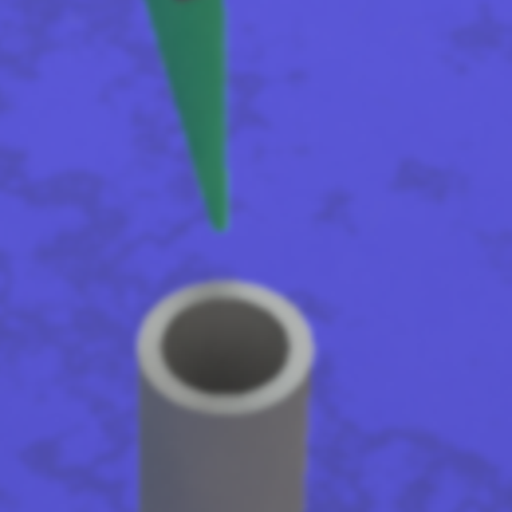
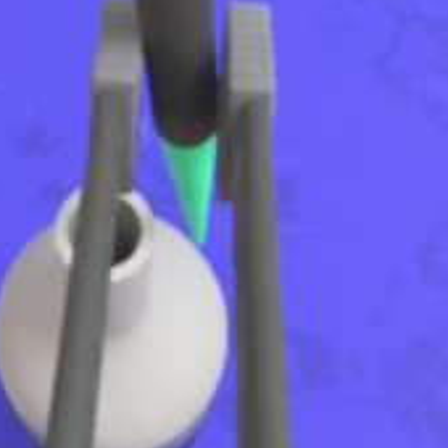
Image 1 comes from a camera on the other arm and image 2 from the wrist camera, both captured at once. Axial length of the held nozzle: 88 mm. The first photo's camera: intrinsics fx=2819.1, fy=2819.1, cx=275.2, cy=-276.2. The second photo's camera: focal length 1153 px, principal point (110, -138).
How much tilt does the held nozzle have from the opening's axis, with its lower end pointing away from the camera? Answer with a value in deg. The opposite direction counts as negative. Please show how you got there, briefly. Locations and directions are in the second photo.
Lower end at (198, 239)
50 mm back along its center line: (181, 75)
If it were straight, that would be at (218, 120)
The difference has a component of 44.1 px further from the camera
At about 7.48 px/mm, that's 44.1 / 7.48 = 5.9 mm
Its back end leans asin(5.9 / 50) = 7° that way, so its lower end points nearer to the camera
So: -7

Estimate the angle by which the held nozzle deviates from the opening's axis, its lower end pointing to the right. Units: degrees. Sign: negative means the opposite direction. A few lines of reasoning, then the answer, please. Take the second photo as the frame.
Lower end at (198, 239)
50 mm back along its center line: (181, 75)
If it were straight, that would be at (218, 120)
The difference has a component of 38.5 px to the left
At about 7.99 px/mm, that's 38.5 / 7.99 = 4.8 mm
Its back end leans asin(4.8 / 50) = 6° that way, so its lower end points to the right
So: 6
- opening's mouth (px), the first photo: (225, 345)
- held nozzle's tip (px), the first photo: (219, 225)
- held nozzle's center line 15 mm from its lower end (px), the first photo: (203, 123)
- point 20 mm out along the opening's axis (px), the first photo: (229, 188)
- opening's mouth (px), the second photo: (104, 230)
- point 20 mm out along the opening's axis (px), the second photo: (102, 189)
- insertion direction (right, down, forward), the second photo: [0.01, 0.56, 0.83]
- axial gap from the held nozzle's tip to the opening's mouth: 0.3 mm
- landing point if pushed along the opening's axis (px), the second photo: (198, 239)
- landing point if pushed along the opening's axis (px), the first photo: (219, 227)

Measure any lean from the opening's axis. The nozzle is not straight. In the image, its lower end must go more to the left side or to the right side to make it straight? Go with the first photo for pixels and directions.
left
